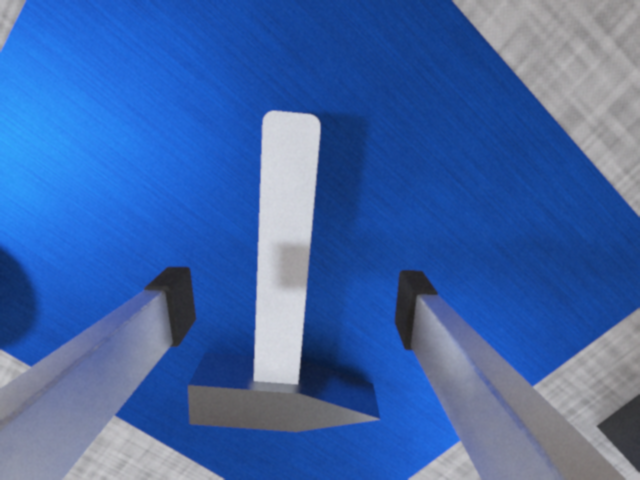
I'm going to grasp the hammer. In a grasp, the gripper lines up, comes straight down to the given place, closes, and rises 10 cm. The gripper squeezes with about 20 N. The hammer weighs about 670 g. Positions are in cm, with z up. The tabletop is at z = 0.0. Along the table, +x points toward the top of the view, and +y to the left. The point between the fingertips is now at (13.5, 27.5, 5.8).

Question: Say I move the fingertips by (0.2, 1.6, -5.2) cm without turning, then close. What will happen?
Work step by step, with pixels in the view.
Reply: Open fingertips: (198, 248) and (349, 251)
Their height above the table: 0.6 cm
Way in: clear.
The fingers overlap it by 1.6 cm from their tips.
Width at the pads: 2.6 cm
Once gripped, the pads press on it head-on.
Weight: about 670 g
Center of mass: (271, 382), 8.8 cm horizontally from the middle of where it's gripped
That's more twist than the pads can resist.
Answer: It swings in the fingers, since they grip too far from its center of mass.

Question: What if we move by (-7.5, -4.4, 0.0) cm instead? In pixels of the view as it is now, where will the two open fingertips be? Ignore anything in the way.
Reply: (300, 428) and (473, 431)

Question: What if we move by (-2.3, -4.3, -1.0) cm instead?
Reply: (297, 328) and (478, 331)

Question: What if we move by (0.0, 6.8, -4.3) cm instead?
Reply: (99, 257) and (256, 259)

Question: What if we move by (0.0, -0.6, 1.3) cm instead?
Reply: (197, 310) and (419, 314)

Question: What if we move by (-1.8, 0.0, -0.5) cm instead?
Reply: (202, 324) and (391, 327)

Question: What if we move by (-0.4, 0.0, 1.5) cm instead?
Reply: (180, 321) and (404, 325)

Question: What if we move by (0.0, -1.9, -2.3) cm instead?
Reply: (249, 271) and (424, 274)

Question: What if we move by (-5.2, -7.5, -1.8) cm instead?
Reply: (358, 365) and (522, 368)
